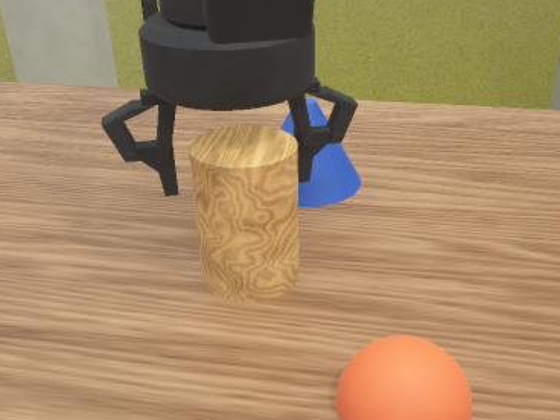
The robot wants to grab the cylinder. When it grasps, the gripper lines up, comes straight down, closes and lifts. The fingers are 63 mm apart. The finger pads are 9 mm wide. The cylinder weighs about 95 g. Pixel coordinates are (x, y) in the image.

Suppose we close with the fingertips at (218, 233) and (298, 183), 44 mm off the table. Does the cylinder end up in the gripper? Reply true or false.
true
